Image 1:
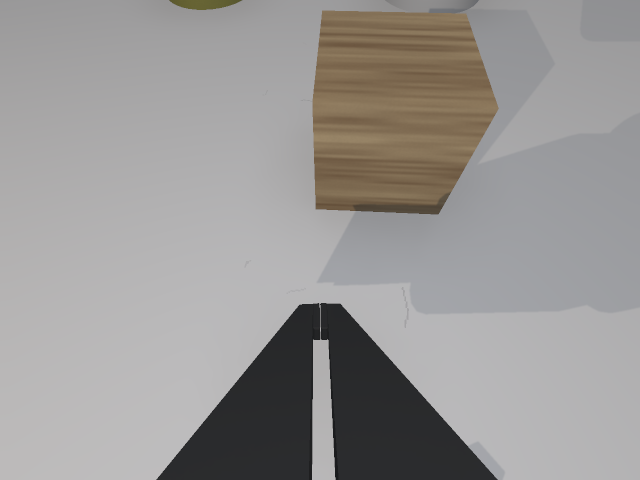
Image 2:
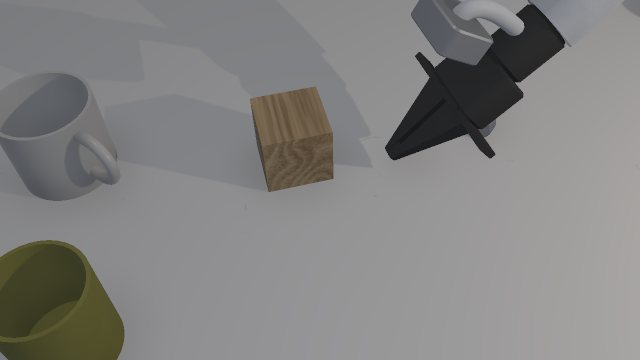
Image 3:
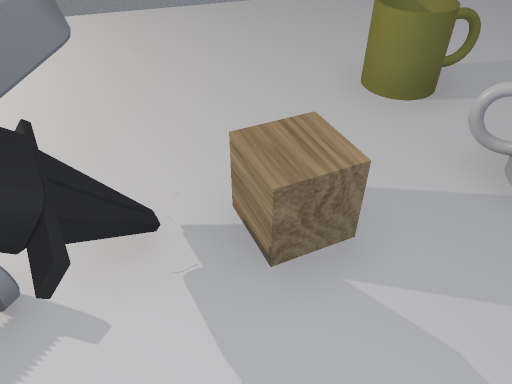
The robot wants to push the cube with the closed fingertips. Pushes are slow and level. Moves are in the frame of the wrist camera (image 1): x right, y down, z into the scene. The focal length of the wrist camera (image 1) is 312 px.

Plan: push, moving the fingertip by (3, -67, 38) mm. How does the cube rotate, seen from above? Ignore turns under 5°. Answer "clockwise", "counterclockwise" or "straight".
clockwise

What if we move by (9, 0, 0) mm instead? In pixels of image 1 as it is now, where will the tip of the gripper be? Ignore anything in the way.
(346, 308)
